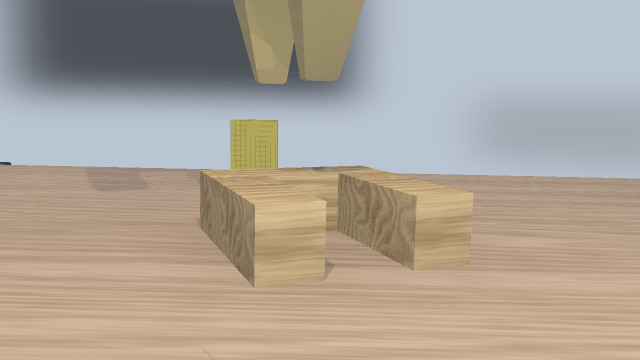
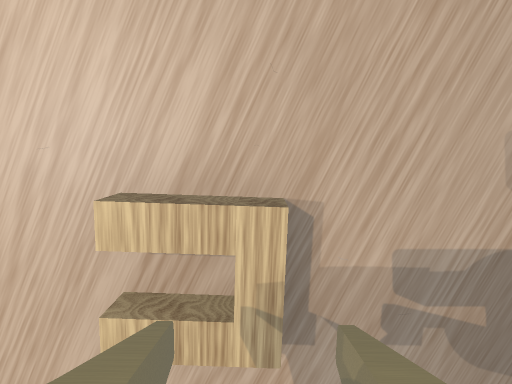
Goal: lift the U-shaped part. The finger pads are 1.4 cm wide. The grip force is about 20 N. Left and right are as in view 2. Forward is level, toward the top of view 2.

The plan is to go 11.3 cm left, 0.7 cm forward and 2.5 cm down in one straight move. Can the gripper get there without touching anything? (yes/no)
yes
